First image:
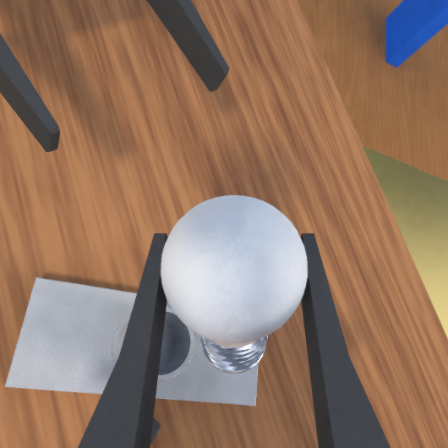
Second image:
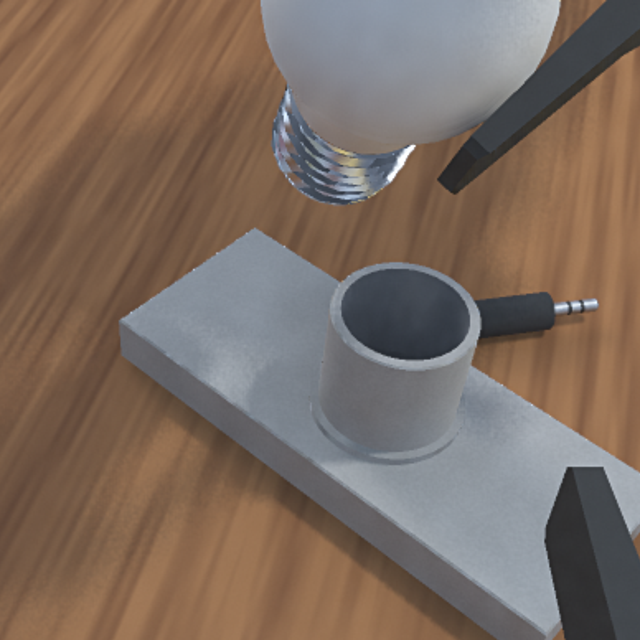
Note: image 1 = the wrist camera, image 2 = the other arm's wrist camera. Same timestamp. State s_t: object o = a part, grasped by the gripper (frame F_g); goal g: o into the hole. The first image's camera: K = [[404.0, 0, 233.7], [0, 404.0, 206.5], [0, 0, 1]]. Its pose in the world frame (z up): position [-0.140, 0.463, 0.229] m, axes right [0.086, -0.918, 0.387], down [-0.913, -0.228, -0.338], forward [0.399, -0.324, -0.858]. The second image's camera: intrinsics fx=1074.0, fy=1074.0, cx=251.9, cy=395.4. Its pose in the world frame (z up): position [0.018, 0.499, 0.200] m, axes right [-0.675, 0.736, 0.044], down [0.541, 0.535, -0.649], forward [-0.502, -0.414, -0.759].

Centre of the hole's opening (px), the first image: (161, 342)
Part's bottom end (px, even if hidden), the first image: (234, 341)
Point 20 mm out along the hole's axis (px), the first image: (172, 339)
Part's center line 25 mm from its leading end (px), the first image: (234, 312)
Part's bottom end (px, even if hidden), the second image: (335, 145)
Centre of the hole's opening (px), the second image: (405, 312)
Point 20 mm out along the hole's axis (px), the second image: (421, 239)
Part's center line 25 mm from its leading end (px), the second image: (364, 85)
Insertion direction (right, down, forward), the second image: [-0.04, 0.65, 0.76]
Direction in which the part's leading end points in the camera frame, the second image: [-0.12, 0.19, 0.98]
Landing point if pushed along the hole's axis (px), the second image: (321, 264)
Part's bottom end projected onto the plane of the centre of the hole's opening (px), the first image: (208, 345)
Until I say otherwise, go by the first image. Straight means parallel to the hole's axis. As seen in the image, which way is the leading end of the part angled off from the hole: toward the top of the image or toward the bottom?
bottom
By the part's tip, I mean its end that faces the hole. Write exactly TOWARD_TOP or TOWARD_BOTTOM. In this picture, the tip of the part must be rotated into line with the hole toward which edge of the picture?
TOWARD_TOP
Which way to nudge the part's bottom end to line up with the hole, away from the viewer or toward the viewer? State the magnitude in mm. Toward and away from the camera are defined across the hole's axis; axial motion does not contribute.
21.6 mm toward
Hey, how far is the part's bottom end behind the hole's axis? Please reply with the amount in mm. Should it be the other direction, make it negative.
21.6
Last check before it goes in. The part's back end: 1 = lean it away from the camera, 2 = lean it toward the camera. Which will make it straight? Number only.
1
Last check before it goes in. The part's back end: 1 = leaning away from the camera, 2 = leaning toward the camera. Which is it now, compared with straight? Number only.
2
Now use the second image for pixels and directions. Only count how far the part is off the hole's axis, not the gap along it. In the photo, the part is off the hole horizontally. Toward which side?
The left side
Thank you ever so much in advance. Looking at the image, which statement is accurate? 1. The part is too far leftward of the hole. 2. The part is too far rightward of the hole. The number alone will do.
1
